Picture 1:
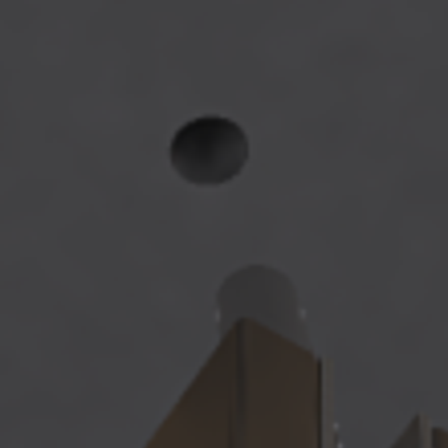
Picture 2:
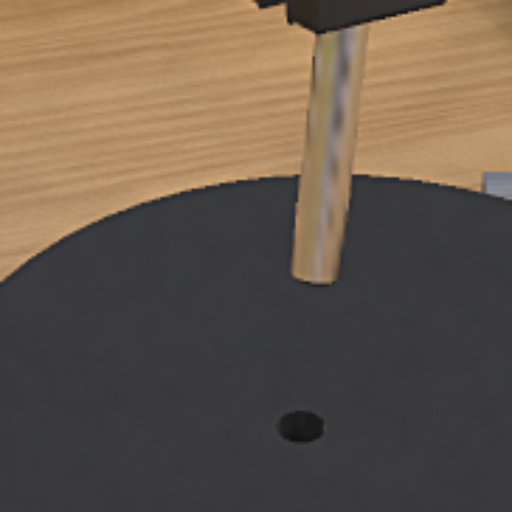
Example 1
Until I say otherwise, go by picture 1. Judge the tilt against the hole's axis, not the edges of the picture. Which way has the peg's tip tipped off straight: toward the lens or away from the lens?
Away from the lens, by 15°.
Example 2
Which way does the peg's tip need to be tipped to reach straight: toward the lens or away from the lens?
Toward the lens, by 15°.
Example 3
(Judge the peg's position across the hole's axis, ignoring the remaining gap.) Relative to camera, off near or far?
Near
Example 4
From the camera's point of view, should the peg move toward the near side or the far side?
Toward the far side.
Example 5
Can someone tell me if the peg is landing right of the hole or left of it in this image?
It's landing right of it.
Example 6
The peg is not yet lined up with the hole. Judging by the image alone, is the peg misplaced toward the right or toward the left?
Toward the right
